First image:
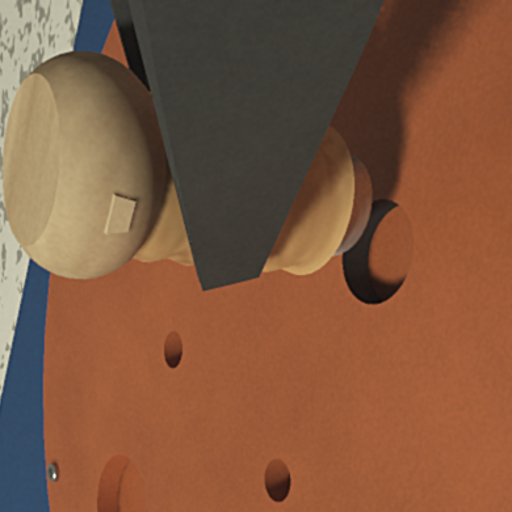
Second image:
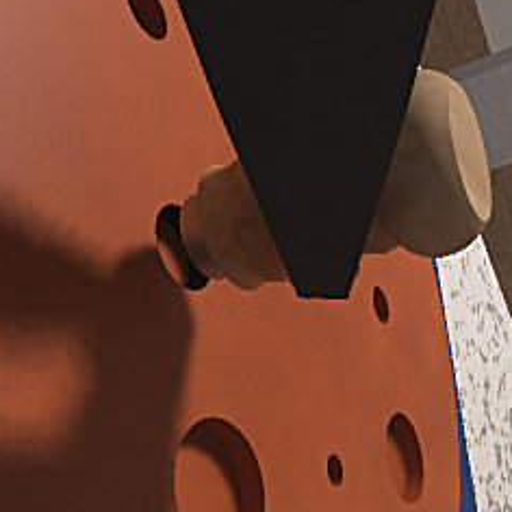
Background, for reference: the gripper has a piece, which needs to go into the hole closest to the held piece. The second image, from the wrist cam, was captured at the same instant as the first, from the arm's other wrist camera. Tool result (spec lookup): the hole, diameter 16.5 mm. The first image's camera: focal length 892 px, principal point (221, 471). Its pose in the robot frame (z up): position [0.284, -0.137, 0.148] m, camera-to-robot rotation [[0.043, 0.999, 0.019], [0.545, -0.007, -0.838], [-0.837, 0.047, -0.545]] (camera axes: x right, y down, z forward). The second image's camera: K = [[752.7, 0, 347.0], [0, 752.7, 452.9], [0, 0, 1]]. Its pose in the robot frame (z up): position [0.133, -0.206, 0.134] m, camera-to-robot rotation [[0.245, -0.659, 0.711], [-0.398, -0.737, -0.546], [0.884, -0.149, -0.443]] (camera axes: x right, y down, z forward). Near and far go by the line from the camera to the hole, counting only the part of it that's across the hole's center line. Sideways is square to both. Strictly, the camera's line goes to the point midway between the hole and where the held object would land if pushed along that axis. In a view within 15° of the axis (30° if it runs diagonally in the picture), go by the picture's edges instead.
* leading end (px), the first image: (340, 205)
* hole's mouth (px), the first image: (376, 252)
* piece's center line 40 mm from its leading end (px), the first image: (97, 171)
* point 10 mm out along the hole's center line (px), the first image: (327, 246)
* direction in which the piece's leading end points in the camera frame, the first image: [0.85, -0.05, 0.53]
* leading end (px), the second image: (205, 238)
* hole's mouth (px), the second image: (185, 247)
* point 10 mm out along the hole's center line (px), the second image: (227, 233)
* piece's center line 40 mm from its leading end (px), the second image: (415, 171)
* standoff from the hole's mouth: 9.0 mm
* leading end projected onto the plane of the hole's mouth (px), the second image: (166, 252)
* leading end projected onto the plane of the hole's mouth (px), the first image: (384, 211)
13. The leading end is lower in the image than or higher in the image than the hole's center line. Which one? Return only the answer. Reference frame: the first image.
higher
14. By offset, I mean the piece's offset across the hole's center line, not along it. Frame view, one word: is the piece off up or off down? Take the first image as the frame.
up
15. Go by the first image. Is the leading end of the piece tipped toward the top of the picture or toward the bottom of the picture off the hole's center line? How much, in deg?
up, 1°
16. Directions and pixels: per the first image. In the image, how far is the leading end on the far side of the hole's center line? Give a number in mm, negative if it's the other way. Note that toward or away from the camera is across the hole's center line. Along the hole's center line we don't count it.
-0.2
